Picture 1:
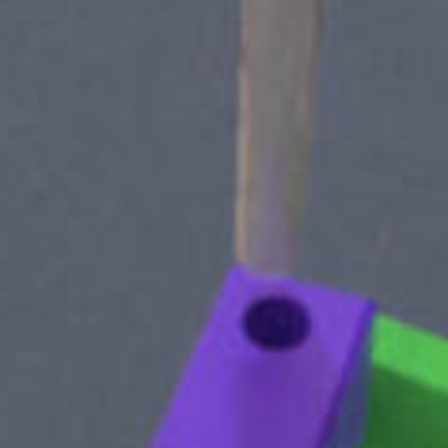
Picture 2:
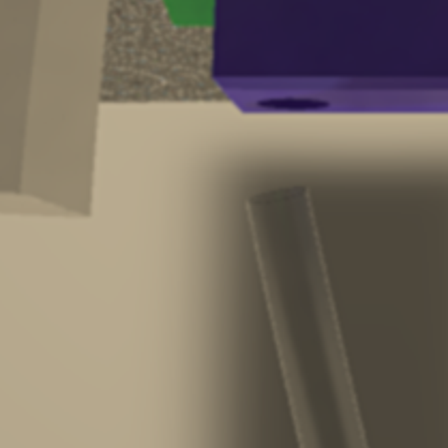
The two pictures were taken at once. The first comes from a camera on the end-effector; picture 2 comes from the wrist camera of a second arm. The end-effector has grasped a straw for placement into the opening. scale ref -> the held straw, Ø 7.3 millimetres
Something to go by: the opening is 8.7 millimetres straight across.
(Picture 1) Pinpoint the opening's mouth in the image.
(276, 322)

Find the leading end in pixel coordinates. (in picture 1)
(267, 252)

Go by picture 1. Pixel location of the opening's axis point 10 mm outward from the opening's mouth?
(278, 272)

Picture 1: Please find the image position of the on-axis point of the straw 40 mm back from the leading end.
(279, 72)

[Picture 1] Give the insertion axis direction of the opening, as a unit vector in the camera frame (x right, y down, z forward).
[-0.05, 0.80, 0.60]

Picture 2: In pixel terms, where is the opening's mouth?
(293, 104)

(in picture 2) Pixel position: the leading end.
(276, 195)

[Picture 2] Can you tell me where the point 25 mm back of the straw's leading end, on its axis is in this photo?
(323, 404)

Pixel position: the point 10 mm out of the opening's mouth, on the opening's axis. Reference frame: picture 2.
(292, 189)

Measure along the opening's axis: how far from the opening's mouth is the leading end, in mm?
11 mm

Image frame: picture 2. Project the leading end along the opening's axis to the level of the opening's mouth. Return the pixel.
(278, 106)

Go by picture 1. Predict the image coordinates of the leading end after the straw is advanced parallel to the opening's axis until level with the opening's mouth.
(266, 307)

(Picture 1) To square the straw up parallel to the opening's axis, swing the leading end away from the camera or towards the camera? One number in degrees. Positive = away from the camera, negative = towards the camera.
-14

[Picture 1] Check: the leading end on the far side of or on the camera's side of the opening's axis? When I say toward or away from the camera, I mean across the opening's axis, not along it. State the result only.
Far side

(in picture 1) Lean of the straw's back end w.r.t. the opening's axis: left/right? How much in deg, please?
Right, 1°

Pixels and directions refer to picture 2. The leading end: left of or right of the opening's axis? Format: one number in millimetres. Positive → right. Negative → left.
-2
